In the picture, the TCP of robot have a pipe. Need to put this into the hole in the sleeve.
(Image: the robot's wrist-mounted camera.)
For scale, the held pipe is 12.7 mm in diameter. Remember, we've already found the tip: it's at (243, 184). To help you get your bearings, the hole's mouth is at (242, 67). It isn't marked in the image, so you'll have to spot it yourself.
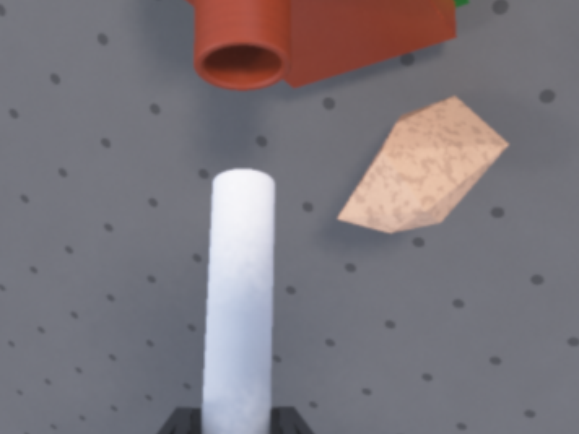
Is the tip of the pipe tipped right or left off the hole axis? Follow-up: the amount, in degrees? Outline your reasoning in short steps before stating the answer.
Tip at (243, 184)
50 mm back along its center line: (235, 426)
If it were straight, that would be at (243, 429)
The difference has a component of 7.5 px left
At about 5.26 px/mm, that's 7.5 / 5.26 = 1.4 mm
Its tail end leans asin(1.4 / 50) = 2° that way, so its tip points right
So: Right, 2 deg
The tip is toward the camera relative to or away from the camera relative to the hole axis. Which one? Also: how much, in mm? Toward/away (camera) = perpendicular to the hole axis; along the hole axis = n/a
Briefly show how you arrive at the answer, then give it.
Tip at (243, 184), hole at (242, 67)
Gap along the axis ≈ 24.0 mm
Pushed straight in, it lands at (244, 76)
Its miss has a component of 9.1 px away from the camera
Scale that way ≈ 2.43 px/mm
Offset = 9.1 / 2.43 = 3.7 mm
So: Away, 3.7 mm
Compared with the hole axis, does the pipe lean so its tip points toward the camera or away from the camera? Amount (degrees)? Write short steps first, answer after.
If it were straight, the pipe would be seen about 69° from end-on
It's seen about 62° from end-on
Its tail end leans 69 - 62 = 7° toward the camera, so its tip points away from the camera
So: Away, 7 deg
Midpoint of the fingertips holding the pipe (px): (235, 428)
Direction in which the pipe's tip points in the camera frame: [0.04, -0.96, 0.29]
